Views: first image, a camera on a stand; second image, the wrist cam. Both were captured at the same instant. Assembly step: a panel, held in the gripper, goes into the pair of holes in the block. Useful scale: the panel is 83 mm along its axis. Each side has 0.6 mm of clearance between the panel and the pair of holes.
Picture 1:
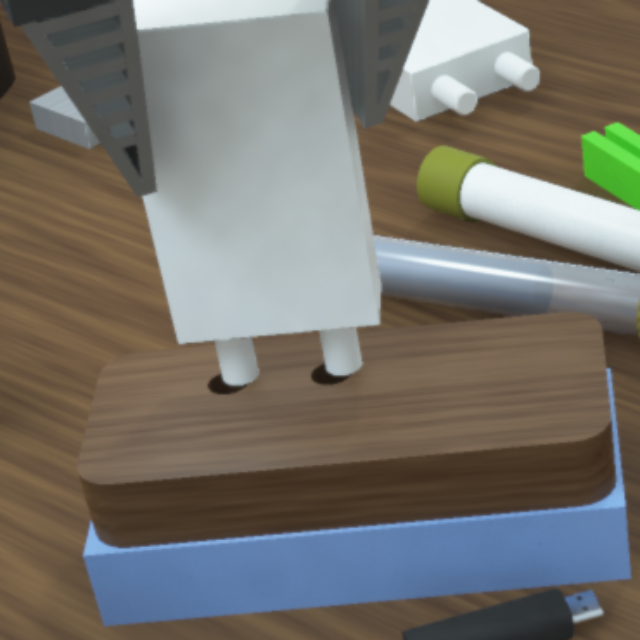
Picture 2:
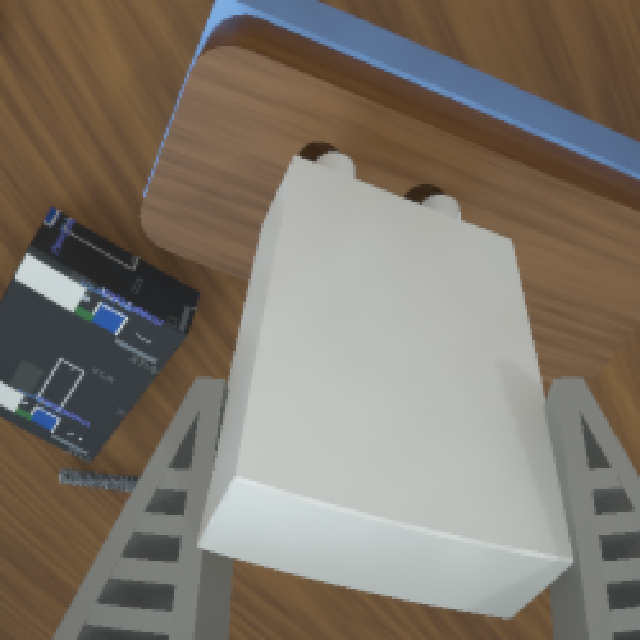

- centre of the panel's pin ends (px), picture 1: (292, 372)
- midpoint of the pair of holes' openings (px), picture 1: (279, 378)
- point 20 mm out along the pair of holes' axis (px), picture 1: (263, 298)
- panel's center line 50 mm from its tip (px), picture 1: (250, 164)
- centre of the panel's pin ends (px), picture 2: (387, 189)
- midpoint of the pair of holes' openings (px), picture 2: (373, 183)
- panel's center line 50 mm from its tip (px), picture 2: (387, 370)
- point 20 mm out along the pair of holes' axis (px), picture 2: (371, 243)
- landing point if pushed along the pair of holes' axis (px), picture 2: (387, 187)
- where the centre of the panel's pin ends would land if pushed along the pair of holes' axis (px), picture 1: (293, 375)

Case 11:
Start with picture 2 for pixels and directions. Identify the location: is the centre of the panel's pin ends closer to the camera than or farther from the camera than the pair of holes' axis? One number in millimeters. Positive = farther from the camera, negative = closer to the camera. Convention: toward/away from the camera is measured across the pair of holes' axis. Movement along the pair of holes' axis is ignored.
0.8

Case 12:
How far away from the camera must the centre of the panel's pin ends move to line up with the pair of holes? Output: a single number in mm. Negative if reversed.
-0.8

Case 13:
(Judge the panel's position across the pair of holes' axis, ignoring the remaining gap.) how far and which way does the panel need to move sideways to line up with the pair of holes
2.9 mm left

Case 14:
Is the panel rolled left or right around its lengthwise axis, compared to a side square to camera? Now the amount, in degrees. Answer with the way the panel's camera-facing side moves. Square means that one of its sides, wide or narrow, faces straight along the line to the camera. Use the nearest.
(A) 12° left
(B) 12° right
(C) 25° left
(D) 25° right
D

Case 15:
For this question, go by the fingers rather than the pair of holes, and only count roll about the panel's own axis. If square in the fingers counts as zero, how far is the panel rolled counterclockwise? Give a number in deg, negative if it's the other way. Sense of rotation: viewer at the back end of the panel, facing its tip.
-25

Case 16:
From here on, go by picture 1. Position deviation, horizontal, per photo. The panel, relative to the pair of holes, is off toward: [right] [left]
Right

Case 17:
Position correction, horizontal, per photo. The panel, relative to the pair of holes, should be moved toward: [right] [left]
Left
